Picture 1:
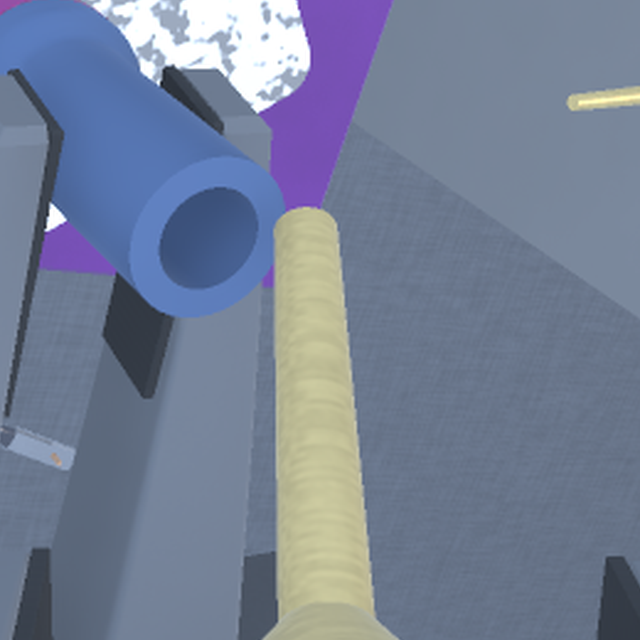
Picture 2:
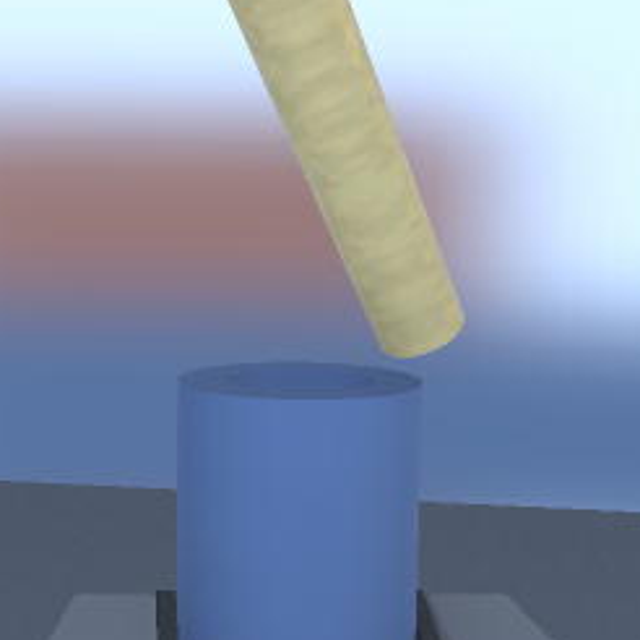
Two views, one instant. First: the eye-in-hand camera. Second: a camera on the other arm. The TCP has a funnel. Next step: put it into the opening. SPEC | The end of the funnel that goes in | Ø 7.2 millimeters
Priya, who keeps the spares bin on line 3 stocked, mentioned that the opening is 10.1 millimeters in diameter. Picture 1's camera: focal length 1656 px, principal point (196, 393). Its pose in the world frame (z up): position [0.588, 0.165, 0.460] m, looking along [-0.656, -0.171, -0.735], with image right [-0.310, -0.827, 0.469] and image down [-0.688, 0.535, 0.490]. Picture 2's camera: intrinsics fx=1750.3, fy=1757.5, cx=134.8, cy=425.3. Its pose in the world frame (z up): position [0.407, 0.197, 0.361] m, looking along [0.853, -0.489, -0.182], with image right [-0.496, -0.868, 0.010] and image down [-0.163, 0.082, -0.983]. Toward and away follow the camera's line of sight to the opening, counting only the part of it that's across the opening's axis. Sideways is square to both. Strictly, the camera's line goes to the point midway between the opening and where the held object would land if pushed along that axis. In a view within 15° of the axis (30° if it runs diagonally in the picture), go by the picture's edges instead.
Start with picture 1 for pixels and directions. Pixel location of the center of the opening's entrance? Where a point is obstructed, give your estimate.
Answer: (209, 239)
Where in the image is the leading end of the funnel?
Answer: (305, 231)
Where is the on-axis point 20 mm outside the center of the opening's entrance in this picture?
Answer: (324, 342)
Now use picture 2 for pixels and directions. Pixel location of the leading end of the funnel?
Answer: (422, 331)
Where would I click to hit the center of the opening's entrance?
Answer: (299, 379)
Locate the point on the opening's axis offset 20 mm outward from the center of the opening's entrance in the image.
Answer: (304, 66)
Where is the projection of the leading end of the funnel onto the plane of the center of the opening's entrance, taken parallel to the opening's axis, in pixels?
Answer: (420, 376)
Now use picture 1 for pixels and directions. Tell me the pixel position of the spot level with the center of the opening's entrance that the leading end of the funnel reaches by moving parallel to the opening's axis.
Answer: (289, 217)
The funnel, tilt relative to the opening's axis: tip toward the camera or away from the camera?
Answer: away
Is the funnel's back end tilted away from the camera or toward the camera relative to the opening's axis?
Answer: toward
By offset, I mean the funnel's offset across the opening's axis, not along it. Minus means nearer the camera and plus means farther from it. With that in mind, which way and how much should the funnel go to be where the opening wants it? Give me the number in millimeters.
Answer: -5.5 mm
